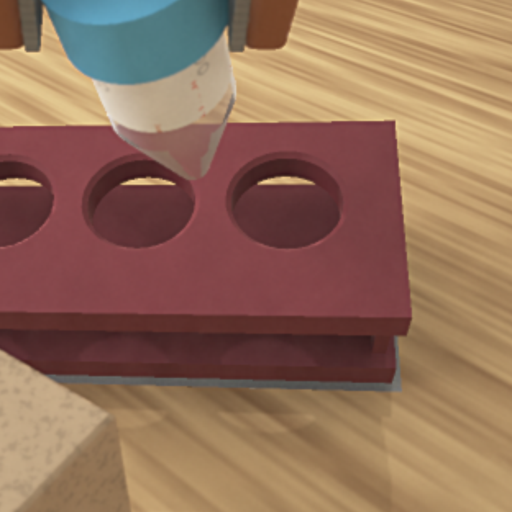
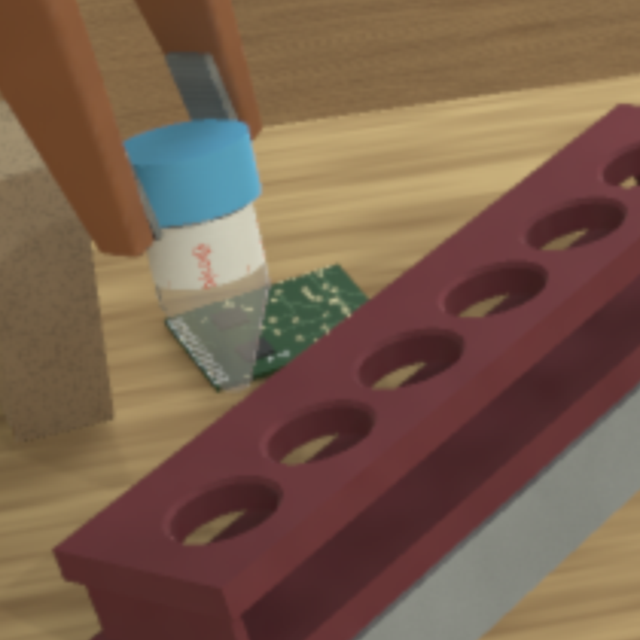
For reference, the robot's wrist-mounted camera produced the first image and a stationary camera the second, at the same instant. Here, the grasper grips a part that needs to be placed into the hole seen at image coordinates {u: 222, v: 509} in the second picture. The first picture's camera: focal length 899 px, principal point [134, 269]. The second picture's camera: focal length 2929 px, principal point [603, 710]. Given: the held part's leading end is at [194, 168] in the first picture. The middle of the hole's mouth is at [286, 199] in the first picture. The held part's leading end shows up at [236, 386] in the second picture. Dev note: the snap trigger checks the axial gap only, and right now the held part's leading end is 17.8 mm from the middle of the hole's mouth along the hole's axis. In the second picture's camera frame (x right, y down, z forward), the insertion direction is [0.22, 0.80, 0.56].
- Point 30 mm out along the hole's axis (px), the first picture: [291, 103]
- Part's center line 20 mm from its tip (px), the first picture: [172, 100]
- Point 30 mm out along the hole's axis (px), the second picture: [178, 382]
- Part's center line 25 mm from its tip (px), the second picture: [210, 272]
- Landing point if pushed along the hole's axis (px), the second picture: [260, 459]
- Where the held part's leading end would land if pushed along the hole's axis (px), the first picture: [199, 219]
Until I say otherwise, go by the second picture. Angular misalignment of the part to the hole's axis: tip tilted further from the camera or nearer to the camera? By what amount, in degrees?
5° nearer
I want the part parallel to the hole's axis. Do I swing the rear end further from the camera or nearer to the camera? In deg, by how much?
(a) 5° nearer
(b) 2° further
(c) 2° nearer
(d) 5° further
a
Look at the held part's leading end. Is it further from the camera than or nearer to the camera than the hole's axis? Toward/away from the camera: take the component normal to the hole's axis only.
Further
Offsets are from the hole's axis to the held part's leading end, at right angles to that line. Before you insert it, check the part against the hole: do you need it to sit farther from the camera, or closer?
Closer
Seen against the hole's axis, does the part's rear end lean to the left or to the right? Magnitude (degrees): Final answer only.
5° right
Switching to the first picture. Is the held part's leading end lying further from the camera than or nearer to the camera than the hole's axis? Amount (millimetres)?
4.5 mm nearer
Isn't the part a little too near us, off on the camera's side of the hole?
Yes
